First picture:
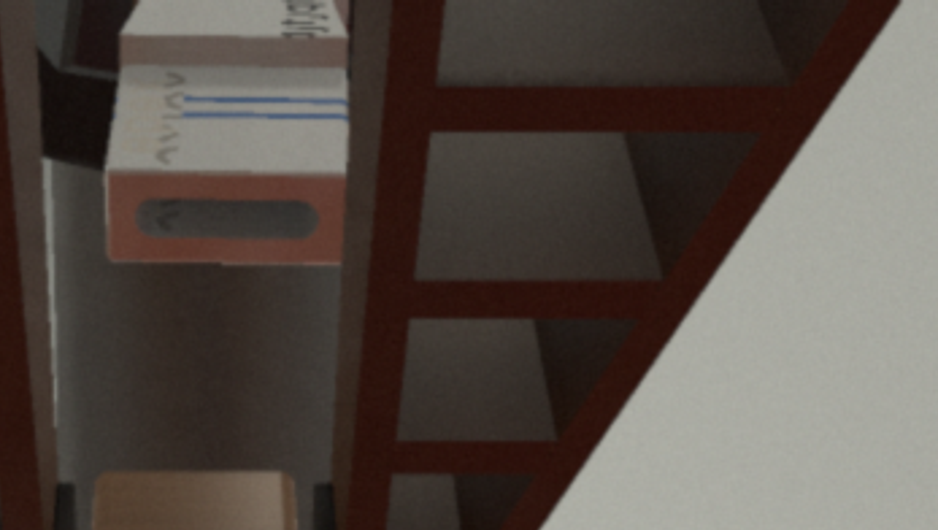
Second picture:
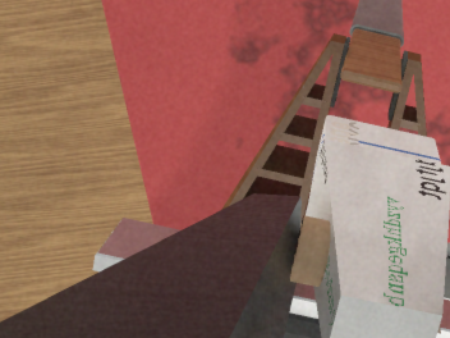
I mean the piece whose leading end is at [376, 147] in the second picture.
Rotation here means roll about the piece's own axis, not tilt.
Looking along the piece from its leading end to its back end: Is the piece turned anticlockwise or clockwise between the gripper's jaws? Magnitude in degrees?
Anticlockwise, 11°

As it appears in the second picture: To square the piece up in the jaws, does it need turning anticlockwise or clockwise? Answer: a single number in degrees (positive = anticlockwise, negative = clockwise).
11
